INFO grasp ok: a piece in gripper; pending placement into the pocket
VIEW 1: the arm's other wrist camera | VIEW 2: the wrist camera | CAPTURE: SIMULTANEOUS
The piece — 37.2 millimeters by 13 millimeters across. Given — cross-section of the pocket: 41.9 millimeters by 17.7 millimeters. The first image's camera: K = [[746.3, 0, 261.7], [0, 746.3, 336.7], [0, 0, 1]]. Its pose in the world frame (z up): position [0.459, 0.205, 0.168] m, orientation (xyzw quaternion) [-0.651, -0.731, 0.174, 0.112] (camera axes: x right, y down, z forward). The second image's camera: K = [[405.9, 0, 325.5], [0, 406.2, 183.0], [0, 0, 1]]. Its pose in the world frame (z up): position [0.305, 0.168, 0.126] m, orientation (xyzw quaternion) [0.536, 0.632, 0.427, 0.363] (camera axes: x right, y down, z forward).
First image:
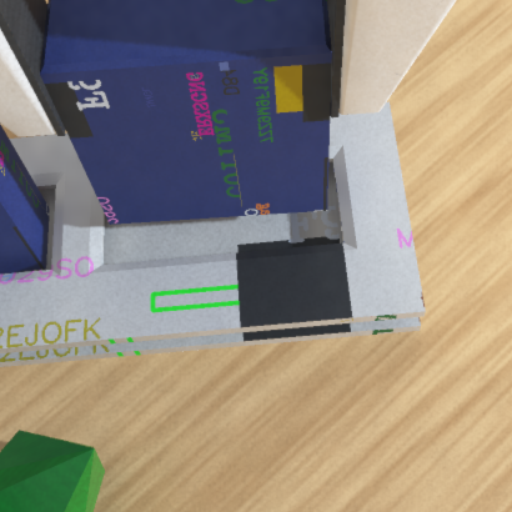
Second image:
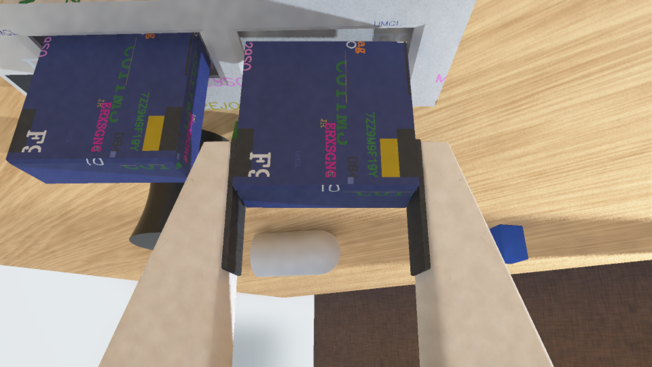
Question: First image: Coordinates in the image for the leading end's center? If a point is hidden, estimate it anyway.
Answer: [218, 188]

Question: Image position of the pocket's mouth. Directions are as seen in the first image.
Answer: [219, 207]

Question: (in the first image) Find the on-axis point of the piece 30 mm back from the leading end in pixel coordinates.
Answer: [192, 61]

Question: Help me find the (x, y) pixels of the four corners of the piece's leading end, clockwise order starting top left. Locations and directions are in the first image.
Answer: [118, 167], [318, 154], [322, 209], [115, 222]

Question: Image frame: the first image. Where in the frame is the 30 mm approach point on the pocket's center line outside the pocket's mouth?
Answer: [194, 86]

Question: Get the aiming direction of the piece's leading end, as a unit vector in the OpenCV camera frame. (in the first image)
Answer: [0.06, 0.40, 0.91]

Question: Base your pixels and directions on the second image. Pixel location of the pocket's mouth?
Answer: [326, 57]

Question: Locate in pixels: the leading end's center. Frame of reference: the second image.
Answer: [326, 57]

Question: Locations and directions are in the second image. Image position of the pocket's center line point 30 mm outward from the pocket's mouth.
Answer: [325, 165]

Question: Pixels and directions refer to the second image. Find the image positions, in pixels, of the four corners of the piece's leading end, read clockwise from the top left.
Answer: [249, 41], [402, 41], [395, 72], [257, 72]

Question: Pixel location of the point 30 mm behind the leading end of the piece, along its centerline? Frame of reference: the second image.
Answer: [326, 168]

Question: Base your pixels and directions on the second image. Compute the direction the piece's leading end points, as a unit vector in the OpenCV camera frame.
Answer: [0.00, -0.93, 0.37]

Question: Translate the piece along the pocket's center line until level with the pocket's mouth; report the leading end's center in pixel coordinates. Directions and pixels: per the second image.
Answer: [326, 50]

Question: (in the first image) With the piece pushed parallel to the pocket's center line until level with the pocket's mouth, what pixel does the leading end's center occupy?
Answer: [219, 195]

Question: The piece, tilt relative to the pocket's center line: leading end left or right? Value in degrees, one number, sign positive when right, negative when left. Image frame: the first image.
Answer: 0

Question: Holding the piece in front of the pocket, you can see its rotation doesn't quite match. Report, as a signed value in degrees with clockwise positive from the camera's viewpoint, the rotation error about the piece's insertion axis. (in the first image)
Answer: +2 degrees

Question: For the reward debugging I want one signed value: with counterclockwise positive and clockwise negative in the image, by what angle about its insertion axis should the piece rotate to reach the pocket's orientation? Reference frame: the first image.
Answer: 2°

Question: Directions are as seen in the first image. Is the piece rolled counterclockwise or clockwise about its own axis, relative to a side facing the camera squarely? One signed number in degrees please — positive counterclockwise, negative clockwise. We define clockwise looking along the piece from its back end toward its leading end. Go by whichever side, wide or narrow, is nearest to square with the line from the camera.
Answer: -9

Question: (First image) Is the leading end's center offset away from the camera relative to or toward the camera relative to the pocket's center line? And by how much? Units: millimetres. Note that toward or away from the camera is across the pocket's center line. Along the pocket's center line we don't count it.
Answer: Away, 2.6 mm

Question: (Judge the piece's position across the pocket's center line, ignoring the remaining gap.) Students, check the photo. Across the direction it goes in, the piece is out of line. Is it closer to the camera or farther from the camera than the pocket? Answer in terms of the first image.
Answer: Farther
